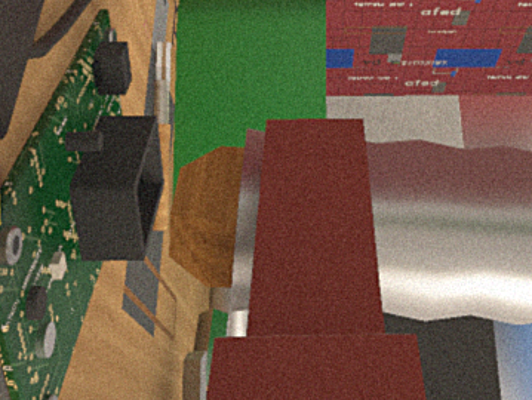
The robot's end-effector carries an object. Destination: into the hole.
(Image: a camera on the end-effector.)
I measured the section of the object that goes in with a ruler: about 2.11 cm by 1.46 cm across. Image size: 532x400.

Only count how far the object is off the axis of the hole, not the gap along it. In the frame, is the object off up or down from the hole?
down
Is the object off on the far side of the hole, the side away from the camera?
No
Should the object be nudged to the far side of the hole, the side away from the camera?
Yes
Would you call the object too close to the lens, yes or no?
Yes
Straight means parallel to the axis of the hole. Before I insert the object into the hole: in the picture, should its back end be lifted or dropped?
Lifted
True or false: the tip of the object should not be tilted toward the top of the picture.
True
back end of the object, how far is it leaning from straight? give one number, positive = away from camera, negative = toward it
+4°
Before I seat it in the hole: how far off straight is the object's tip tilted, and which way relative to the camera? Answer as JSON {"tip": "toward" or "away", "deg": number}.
{"tip": "toward", "deg": 4}
